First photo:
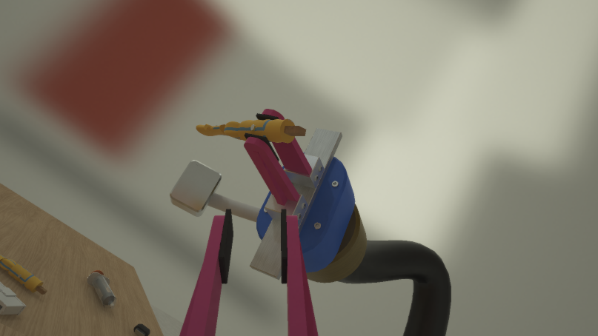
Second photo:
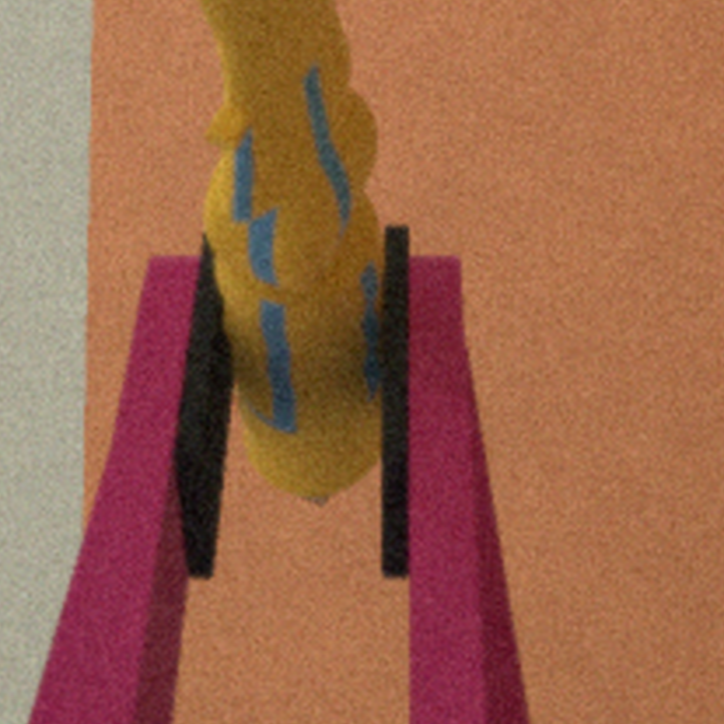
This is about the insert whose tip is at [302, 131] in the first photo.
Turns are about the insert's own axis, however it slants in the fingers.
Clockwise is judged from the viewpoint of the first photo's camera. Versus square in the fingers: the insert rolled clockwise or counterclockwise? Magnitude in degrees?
22° counterclockwise
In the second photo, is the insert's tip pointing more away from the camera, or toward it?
Away
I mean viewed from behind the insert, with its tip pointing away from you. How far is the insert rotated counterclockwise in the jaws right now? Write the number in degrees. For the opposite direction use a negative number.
-22
